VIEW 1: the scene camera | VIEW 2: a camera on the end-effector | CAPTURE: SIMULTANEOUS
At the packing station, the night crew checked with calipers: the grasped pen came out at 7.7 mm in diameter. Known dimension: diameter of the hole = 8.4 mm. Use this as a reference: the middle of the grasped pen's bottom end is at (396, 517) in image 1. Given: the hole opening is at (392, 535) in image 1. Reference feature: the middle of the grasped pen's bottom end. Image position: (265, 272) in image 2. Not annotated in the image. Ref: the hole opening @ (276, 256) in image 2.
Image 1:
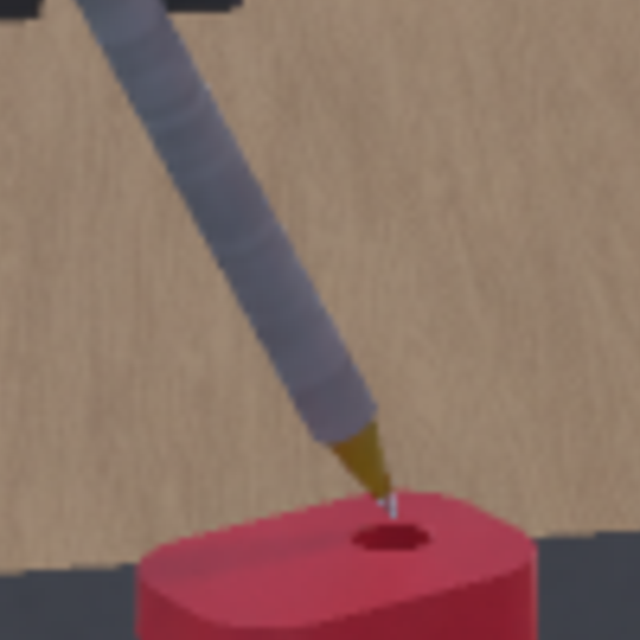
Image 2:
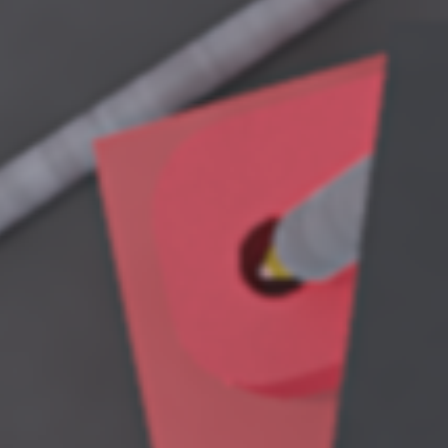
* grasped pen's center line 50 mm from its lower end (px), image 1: (197, 148)
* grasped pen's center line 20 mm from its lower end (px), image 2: (335, 226)
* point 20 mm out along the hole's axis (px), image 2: (255, 232)
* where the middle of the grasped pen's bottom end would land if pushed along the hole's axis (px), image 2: (267, 274)
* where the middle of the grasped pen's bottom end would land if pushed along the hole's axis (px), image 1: (396, 529)

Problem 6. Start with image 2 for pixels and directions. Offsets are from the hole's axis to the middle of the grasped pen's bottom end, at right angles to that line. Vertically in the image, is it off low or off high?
Low

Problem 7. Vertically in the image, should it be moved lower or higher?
Higher

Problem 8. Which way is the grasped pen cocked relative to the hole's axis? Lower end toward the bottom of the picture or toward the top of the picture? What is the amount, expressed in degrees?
down, 7.2°

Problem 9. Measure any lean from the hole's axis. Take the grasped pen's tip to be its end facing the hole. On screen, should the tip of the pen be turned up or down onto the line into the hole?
up

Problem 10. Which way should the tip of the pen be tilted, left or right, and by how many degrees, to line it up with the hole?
Right, 25.1 degrees

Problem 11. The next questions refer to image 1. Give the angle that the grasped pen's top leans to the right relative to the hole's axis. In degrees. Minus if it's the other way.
-22.3
